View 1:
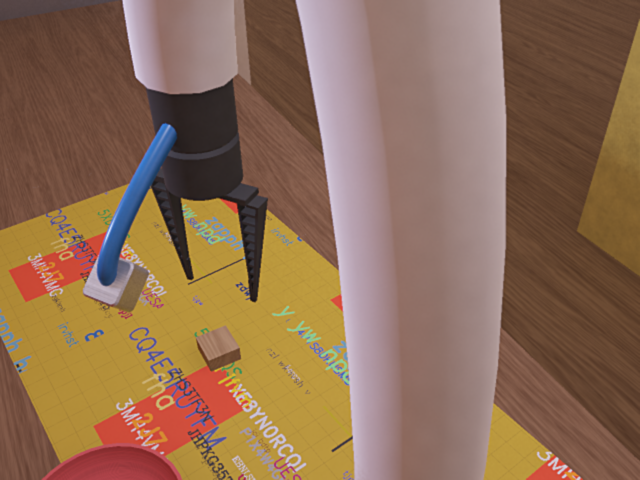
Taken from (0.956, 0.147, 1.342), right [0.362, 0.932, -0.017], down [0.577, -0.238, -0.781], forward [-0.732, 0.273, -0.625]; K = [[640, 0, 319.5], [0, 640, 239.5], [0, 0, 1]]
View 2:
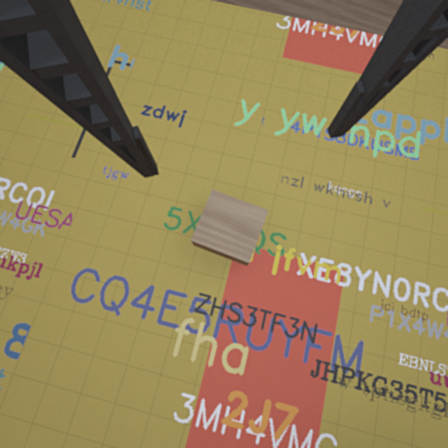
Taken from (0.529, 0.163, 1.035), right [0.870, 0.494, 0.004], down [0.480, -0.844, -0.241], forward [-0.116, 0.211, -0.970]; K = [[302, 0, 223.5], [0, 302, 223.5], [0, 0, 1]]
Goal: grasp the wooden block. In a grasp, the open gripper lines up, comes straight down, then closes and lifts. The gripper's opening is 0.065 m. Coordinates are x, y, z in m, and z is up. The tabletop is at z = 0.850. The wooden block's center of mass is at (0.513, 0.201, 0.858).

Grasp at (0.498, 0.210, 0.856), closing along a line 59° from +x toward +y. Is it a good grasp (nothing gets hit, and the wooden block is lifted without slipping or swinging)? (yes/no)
no
